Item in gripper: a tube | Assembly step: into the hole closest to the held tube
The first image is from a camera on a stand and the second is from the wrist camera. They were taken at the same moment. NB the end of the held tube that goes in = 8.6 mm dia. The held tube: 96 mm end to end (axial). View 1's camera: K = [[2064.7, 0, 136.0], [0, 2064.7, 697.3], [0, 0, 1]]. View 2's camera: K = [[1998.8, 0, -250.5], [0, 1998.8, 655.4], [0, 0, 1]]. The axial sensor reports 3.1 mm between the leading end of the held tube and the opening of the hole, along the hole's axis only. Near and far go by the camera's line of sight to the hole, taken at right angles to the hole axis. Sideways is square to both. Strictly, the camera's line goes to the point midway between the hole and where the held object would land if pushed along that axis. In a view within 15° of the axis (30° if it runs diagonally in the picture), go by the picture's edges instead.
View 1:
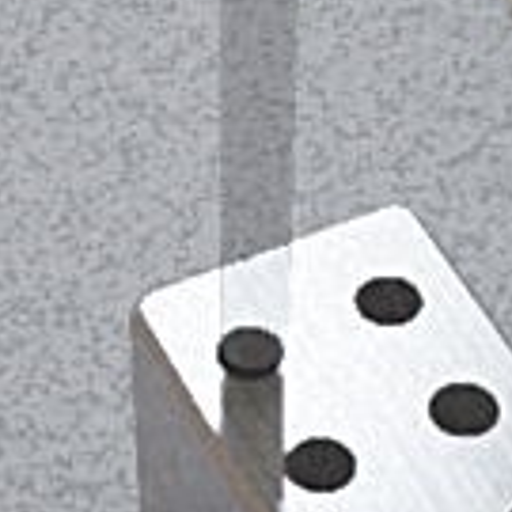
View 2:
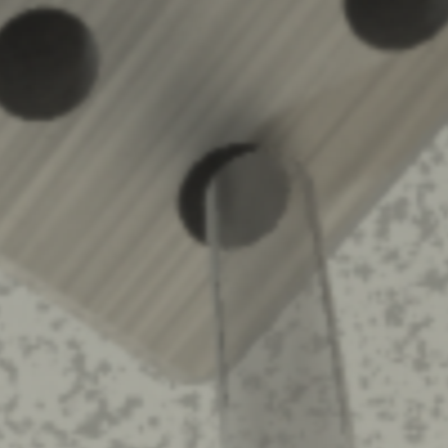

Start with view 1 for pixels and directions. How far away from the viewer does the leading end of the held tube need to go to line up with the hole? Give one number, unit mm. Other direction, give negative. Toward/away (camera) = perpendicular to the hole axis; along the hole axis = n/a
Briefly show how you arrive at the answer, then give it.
View 1: tip at (254, 347), hole at (249, 352)
View 2: tip at (259, 196), hole at (233, 197)
Let g be the gap along the axis, d the offset away from view 1's camera, and s the offset to the right in view 1
s ≈ 0.5 mm
In view 1 it looks 0.7 mm out along the axis: 0.65 g + 0.76 d = 0.7
In view 2 it looks 1.8 mm across the axis (right is positive): -1.0 d + 0.03 s = 1.8
Solving: g = 3.2 mm, d = -1.8 mm
Answer: 1.8

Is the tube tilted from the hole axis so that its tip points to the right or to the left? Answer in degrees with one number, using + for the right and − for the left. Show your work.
Tip at (254, 347)
30 mm back along its center line: (256, 141)
If it were straight, that would be at (258, 169)
The difference has a component of 2.0 px to the left
At about 8.92 px/mm, that's 2.0 / 8.92 = 0.2 mm
Its rear end leans asin(0.2 / 30) = 0° that way
Answer: 0

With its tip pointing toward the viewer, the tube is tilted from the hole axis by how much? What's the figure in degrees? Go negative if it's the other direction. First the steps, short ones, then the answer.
If it were straight, the tube would be seen about 41° from end-on
It's seen about 50° from end-on
Its rear end leans 50 - 41 = 9° away from the viewer, so its tip points toward the viewer
Answer: 9
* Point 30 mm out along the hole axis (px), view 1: (253, 178)
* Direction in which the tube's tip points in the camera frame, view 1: [0.03, 0.65, 0.76]
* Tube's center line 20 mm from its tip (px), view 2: (273, 320)
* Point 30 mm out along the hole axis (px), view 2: (314, 359)
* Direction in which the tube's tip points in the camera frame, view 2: [0.15, -0.63, 0.77]
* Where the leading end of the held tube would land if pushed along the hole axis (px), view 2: (251, 181)
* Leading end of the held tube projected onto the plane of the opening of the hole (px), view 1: (253, 363)
